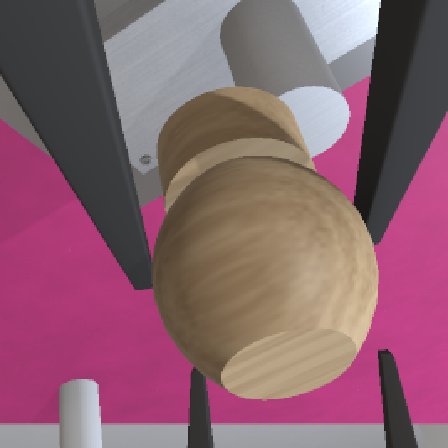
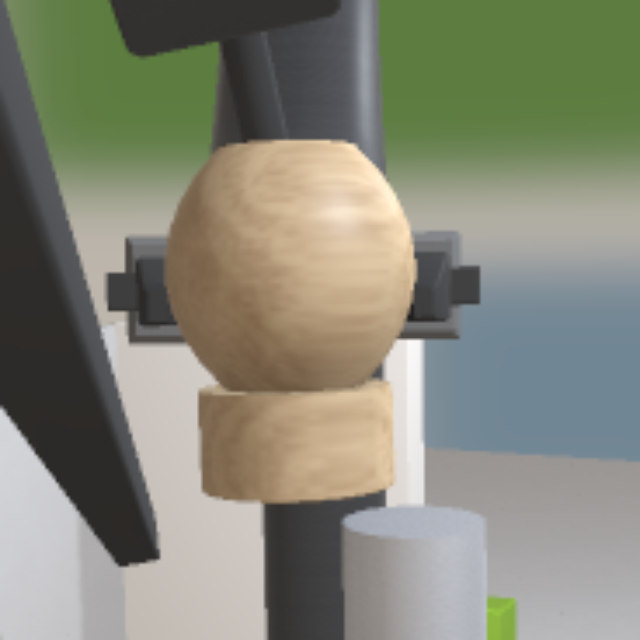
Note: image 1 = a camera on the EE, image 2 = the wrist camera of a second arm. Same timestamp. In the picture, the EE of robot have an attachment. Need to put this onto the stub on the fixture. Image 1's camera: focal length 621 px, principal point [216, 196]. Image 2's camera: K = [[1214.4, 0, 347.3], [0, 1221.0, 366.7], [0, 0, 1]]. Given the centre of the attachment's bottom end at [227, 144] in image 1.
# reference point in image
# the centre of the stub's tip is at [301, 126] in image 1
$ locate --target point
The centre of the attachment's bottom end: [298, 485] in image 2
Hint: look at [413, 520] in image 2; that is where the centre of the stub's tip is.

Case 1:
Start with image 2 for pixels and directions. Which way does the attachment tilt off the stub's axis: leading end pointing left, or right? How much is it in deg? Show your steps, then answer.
Leading end at [298, 485]
50 mm back along its center line: [288, 210]
If it were straight, that would be at [293, 209]
The difference has a component of 4.9 px left
At about 5.55 px/mm, that's 4.9 / 5.55 = 0.9 mm
Its rear end leans asin(0.9 / 50) = 1° that way, so its leading end points right
=> 1° right

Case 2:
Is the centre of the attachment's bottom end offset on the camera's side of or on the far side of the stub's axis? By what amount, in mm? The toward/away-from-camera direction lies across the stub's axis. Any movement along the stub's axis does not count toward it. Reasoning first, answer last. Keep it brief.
Image 2: leading end at [298, 485], stub at [413, 520]
Image 1: leading end at [227, 144], stub at [301, 126]
Let g be the gap along the axis, d the offset away from image 2's camera, and s the offset to the right in image 2
s ≈ -21.0 mm
In image 2 it looks 6.5 mm out along the axis: 0.97 g + 0.22 d + 0.01 s = 6.5
In image 1 it looks -3.0 mm out along the axis: 0.71 g - 0.65 d + 0.26 s = -3.0
Solving: g = 6.2 mm, d = 3.0 mm
=> 3.0 mm to the far side

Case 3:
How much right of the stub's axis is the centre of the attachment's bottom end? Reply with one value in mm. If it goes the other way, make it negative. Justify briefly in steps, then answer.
Leading end at [298, 485], stub at [413, 520]
Gap along the axis ≈ 6.2 mm
Pushed straight on, it lands at [299, 518]
Its miss has a component of 114.7 px left
Scale that way ≈ 5.47 px/mm
Offset = 114.7 / 5.47 = 21.0 mm
=> -21.0

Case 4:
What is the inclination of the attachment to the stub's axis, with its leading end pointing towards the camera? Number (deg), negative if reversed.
2
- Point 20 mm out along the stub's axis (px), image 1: [324, 180]
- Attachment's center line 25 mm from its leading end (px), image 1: [248, 219]
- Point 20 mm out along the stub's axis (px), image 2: [412, 411]
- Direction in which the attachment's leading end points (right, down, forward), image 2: [0.03, 1.00, 0.07]
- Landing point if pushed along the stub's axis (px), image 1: [222, 128]

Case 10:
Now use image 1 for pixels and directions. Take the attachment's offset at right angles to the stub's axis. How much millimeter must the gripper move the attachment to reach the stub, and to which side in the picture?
19.2 mm to the right

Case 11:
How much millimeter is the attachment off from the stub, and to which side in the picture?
19.2 mm to the left
